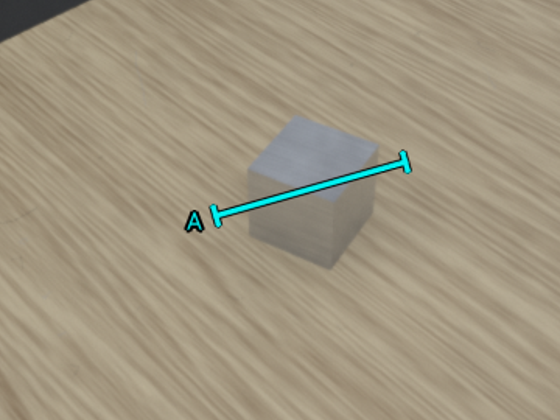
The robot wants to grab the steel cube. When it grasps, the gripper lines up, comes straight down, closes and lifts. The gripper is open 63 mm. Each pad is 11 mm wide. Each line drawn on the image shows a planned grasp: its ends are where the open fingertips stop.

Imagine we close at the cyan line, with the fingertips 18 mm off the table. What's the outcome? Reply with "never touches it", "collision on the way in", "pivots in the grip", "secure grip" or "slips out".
secure grip
